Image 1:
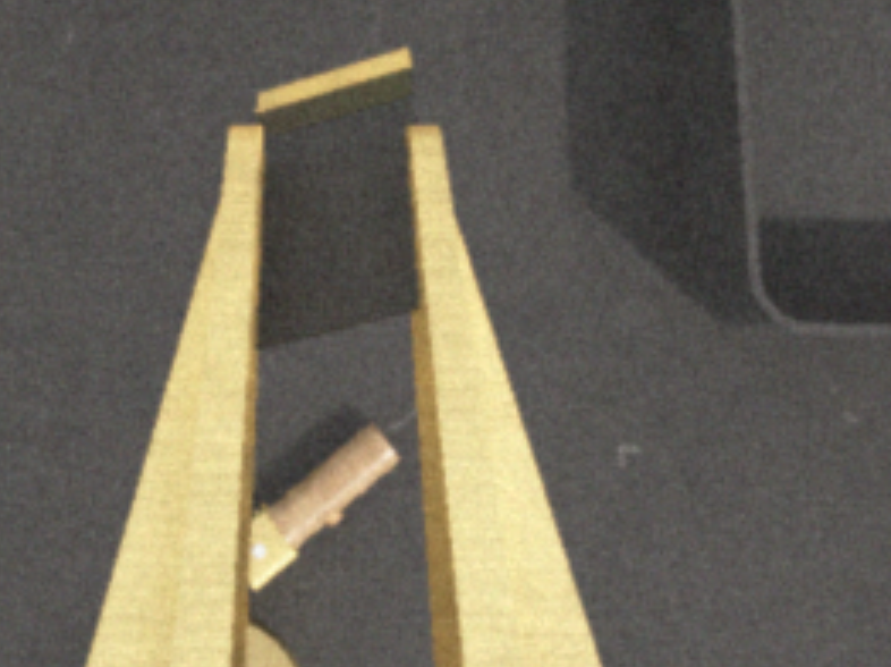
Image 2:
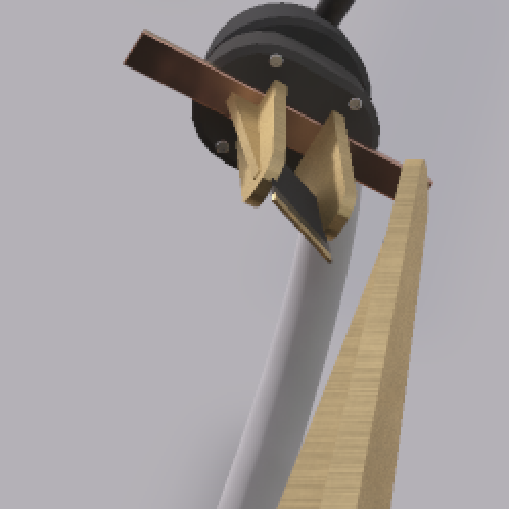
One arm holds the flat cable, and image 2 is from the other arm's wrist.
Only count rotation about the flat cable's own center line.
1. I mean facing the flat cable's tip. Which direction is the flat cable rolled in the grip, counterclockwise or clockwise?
clockwise
